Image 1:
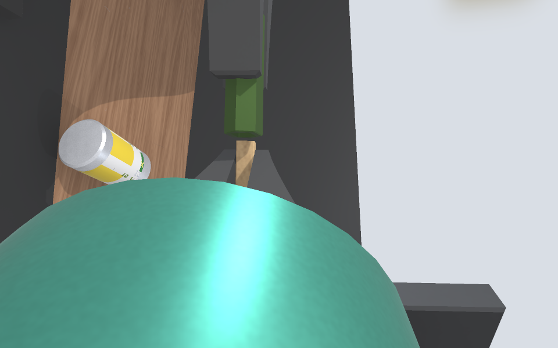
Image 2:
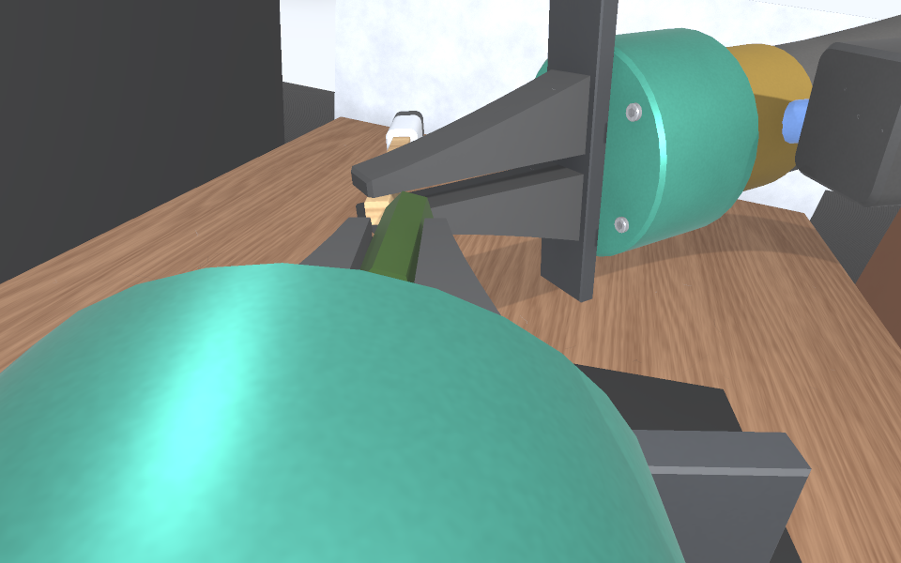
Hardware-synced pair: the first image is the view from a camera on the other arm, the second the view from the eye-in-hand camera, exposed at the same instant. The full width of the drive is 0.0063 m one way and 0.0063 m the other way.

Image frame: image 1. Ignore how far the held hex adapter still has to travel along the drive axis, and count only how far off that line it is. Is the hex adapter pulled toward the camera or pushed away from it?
pulled
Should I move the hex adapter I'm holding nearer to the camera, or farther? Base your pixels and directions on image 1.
I should move it farther.
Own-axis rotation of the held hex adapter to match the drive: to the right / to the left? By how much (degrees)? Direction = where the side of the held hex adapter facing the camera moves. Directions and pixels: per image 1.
17° right
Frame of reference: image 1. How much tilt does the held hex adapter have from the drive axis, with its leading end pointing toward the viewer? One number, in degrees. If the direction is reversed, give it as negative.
2
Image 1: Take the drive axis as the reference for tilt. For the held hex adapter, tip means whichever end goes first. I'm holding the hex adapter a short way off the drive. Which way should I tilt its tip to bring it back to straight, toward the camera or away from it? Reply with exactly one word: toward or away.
away
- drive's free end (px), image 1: (246, 142)
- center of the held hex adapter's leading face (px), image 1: (243, 135)
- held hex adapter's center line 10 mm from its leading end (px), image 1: (244, 105)
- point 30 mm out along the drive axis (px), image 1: (248, 59)
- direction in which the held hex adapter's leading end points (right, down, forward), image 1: [-0.02, 1.00, -0.08]
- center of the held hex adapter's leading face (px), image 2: (410, 213)
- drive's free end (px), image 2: (377, 213)
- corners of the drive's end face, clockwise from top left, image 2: (364, 201), (388, 200), (391, 223), (367, 224)
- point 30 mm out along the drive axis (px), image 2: (358, 265)
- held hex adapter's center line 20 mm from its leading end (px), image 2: (399, 246)
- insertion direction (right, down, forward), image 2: [0.02, -0.48, 0.88]
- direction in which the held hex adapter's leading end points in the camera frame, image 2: [0.06, -0.48, 0.87]
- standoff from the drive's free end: 1 mm
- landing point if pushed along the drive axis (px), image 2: (410, 211)
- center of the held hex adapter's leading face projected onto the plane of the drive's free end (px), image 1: (243, 138)
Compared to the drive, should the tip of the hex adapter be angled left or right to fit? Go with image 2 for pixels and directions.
Left.
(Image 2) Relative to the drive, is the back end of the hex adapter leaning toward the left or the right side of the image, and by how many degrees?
Toward the left side, 2 degrees
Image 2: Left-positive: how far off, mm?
-8 mm
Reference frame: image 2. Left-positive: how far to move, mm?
8 mm
